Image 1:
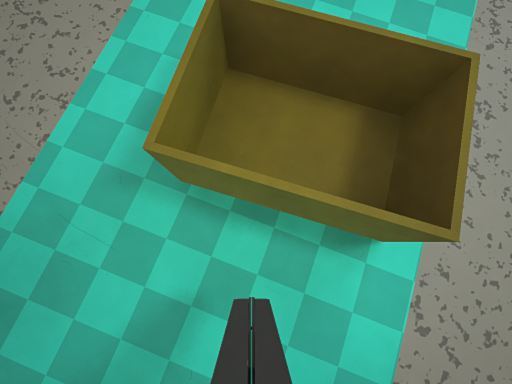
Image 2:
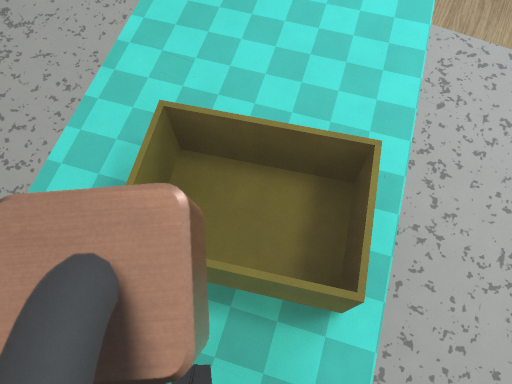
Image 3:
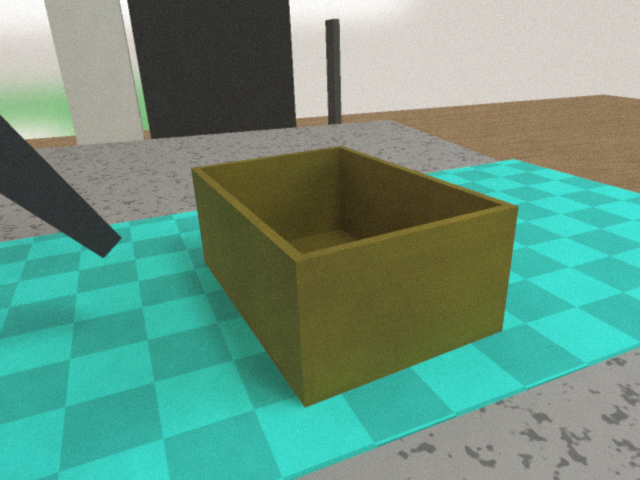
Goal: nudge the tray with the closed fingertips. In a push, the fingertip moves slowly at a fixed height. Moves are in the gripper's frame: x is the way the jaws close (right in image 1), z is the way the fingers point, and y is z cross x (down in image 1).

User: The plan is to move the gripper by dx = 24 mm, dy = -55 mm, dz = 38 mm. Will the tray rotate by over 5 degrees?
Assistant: No.
